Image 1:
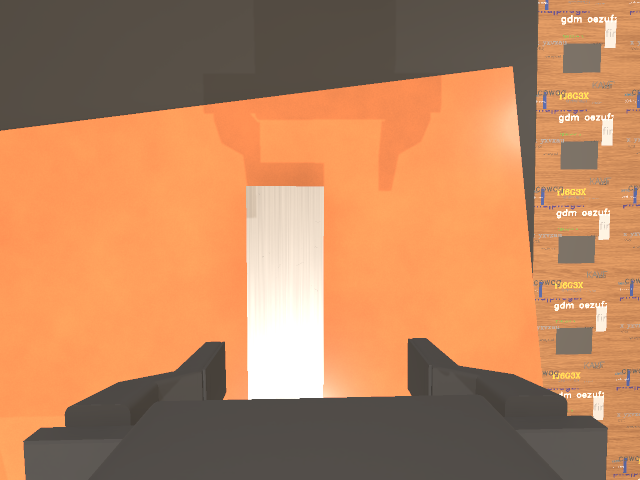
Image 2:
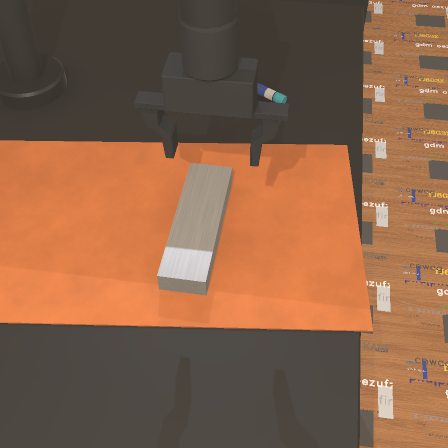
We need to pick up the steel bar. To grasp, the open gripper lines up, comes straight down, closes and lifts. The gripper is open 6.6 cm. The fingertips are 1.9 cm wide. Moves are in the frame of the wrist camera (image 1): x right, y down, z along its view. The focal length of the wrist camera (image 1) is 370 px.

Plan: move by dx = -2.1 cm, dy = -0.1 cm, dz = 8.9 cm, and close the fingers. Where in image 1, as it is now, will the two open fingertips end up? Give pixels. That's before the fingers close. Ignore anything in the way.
(227, 315) and (337, 313)

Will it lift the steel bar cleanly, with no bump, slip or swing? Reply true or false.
true

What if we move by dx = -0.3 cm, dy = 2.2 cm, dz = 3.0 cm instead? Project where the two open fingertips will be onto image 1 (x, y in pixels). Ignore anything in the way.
(235, 394) and (383, 390)

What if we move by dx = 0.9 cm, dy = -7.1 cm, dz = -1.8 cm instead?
(239, 160) and (449, 158)

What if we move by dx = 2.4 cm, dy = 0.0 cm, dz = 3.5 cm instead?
(298, 340) and (442, 338)
